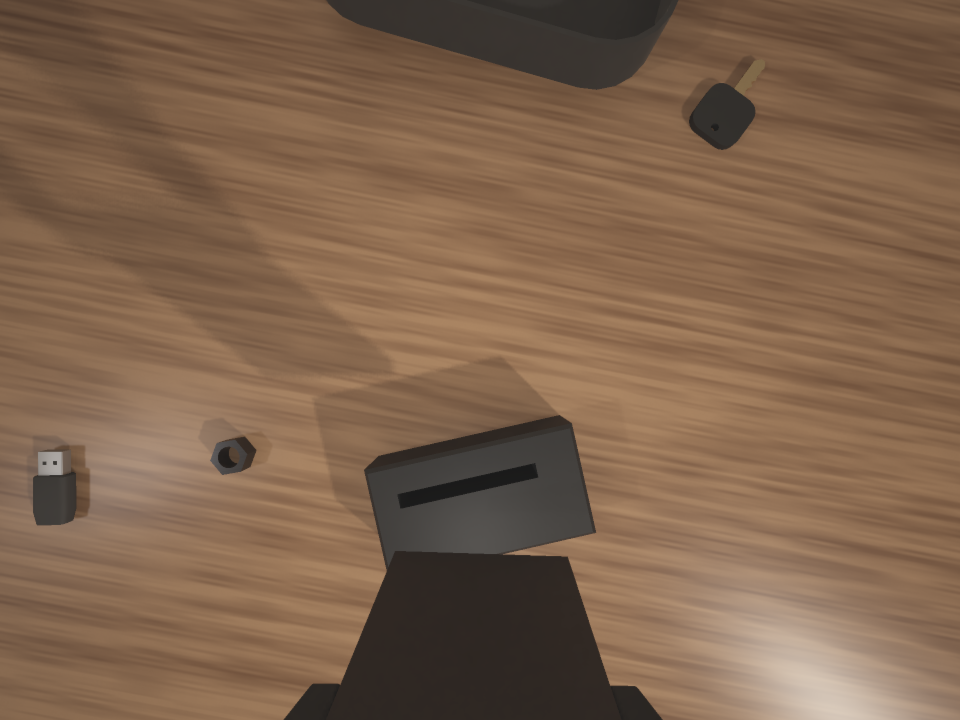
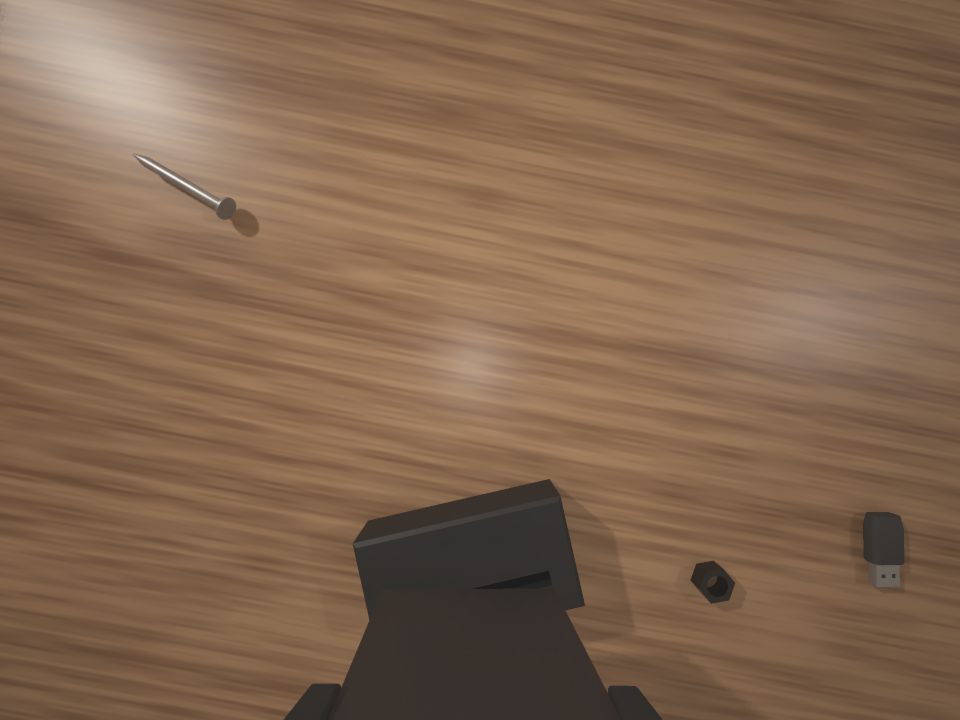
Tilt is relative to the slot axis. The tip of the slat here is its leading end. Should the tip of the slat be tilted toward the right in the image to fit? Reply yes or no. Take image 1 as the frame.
no
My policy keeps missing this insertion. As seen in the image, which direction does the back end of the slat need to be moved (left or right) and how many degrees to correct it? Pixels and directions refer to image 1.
Right, 2.0 degrees
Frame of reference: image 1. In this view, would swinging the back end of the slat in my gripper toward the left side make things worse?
Yes
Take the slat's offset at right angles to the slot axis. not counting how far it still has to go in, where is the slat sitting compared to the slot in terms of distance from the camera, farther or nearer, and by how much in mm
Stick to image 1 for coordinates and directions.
farther, 17.3 mm
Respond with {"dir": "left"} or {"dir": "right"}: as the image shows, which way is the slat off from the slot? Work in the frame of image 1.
{"dir": "right"}
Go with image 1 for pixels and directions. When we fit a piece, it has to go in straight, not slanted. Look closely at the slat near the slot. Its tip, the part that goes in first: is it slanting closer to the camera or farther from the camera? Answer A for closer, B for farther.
A
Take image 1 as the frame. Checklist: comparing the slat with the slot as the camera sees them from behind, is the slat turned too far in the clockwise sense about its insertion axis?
Yes
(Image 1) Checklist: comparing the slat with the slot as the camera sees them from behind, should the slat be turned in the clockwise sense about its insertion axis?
No
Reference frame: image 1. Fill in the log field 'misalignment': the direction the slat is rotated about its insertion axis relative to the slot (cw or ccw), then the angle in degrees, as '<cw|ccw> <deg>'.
cw 13.7
